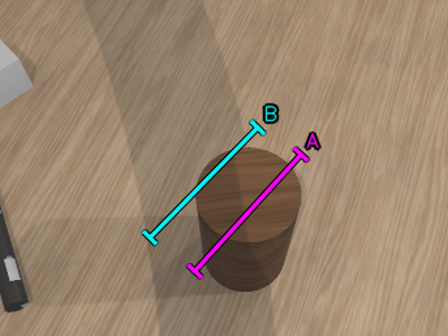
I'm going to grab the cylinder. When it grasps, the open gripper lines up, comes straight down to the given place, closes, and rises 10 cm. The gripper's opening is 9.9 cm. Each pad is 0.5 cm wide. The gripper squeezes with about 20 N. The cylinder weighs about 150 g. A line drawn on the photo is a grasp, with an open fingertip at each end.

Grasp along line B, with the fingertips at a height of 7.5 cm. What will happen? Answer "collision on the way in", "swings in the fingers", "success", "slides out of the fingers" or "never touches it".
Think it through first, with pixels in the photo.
Open fingertips: (149, 237) and (257, 127)
Way in: clear.
The fingers overlap it by 2.0 cm from their tips.
They meet a corner or a slope.
That's too steep for friction to hold.
Answer: slides out of the fingers
